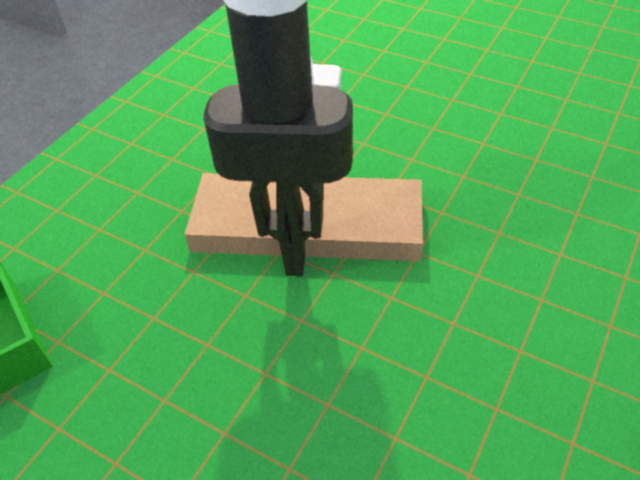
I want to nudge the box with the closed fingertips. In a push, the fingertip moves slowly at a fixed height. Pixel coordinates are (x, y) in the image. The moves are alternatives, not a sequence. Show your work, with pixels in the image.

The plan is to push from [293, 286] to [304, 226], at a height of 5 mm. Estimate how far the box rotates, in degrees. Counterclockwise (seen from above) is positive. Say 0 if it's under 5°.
Center of mass: [307, 215]
Looking along the push, its line passes 1 mm left of the center of mass.
That leaves almost no lever to turn it.
Answer: 0

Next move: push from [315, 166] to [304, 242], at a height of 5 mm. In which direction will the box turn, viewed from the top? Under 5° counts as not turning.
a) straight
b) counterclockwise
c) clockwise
Center of mass: [307, 215]
The line of the push goes through the center of mass.
That leaves almost no lever to turn it.
Answer: a

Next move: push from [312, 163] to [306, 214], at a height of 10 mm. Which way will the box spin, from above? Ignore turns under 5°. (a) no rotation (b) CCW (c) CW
Center of mass: [307, 215]
Looking along the push, its line passes 1 mm right of the center of mass.
That leaves almost no lever to turn it.
Answer: a

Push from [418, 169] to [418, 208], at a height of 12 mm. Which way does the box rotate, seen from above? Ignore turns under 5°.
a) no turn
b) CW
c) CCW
Center of mass: [307, 215]
Looking along the push, its line passes 101 mm left of the center of mass.
Pushing on the left turns it clockwise.
Answer: b

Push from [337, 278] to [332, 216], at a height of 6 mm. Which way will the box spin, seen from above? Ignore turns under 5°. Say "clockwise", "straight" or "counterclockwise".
Center of mass: [307, 215]
Looking along the push, its line passes 23 mm right of the center of mass.
Pushing on the right turns it counterclockwise.
Answer: counterclockwise

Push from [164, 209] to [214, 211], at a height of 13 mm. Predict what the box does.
Center of mass: [307, 215]
The line of the push goes through the center of mass.
That leaves almost no lever to turn it.
Answer: It slides along with almost no turn.
